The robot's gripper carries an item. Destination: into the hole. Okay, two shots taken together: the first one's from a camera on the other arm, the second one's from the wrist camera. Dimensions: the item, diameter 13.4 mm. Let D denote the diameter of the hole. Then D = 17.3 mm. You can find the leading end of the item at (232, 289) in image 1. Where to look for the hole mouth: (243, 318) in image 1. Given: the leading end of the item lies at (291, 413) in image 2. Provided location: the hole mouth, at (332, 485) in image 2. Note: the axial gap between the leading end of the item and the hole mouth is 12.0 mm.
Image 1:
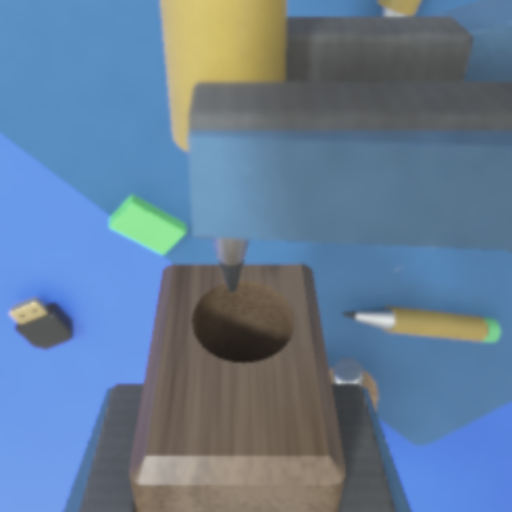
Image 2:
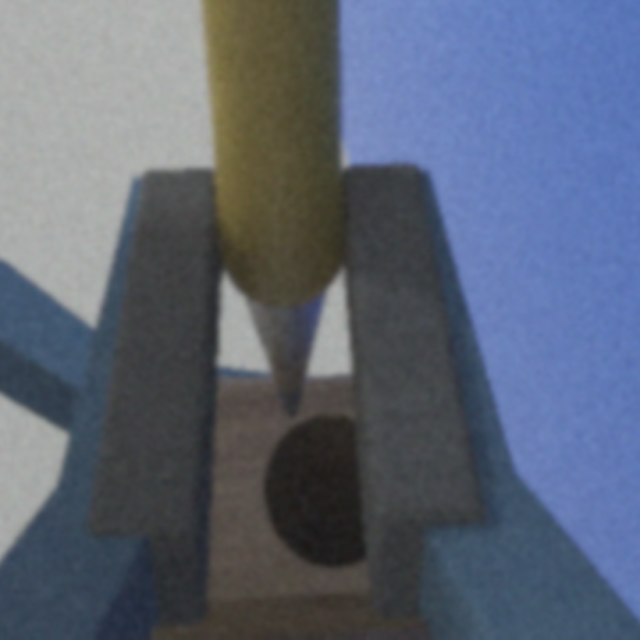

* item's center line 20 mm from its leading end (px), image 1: (229, 180)
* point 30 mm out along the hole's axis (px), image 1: (244, 172)
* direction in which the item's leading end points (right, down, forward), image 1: [0.02, 0.85, 0.53]
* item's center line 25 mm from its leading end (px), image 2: (284, 268)
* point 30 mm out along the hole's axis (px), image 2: (329, 327)
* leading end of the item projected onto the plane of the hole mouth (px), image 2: (294, 472)
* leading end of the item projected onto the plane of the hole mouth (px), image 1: (232, 342)

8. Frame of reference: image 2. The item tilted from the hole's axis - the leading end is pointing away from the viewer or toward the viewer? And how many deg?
1 degree toward

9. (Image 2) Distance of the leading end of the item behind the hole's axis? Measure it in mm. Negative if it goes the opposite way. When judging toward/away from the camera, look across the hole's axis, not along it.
1.7

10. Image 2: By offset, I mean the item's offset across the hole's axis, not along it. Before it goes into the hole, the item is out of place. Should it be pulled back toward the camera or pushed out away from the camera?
Pulled back
